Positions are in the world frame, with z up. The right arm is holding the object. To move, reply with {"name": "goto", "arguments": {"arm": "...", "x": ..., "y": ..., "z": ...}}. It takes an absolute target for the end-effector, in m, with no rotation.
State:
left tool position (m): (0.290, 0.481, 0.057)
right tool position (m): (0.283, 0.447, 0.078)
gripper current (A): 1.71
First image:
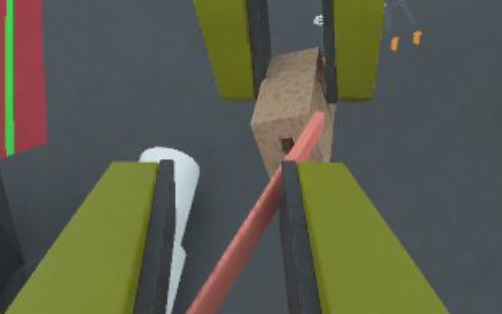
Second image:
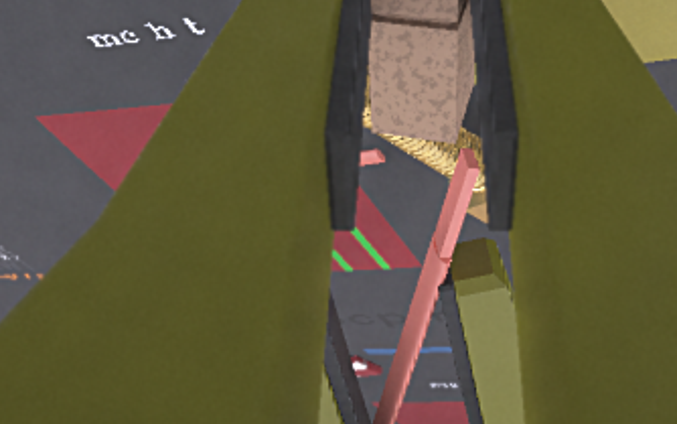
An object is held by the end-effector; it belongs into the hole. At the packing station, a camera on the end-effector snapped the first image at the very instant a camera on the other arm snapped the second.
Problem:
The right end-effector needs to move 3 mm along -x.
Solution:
{"name": "goto", "arguments": {"arm": "right", "x": 0.280, "y": 0.447, "z": 0.078}}

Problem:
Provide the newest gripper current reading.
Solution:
1.71 A
